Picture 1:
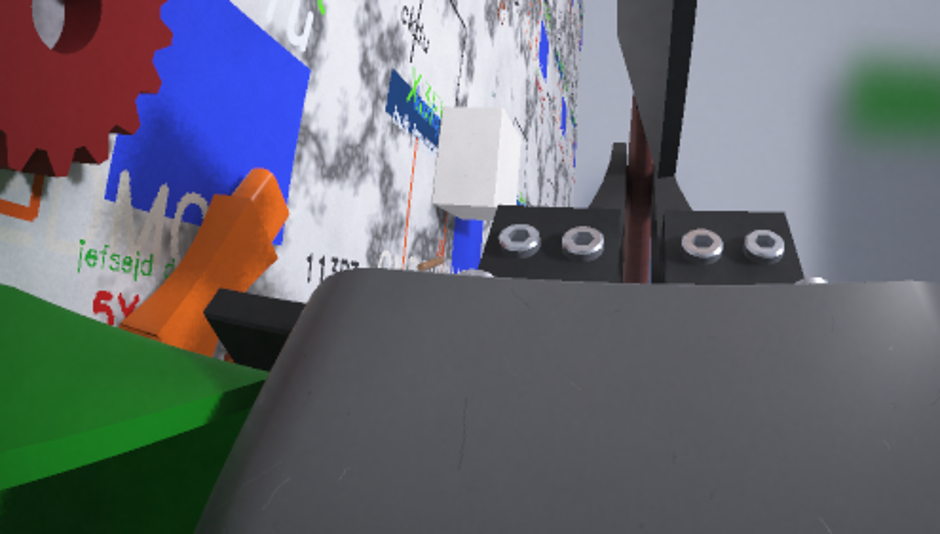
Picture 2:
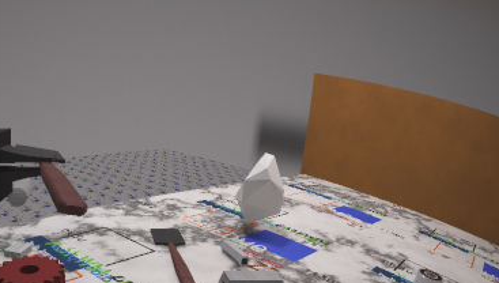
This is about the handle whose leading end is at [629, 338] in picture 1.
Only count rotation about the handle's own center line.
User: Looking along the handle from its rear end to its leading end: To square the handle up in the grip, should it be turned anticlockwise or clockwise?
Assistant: clockwise
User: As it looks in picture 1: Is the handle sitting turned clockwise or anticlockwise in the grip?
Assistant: anticlockwise
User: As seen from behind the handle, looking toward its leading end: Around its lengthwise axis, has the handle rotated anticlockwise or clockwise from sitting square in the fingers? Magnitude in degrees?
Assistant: 12° anticlockwise
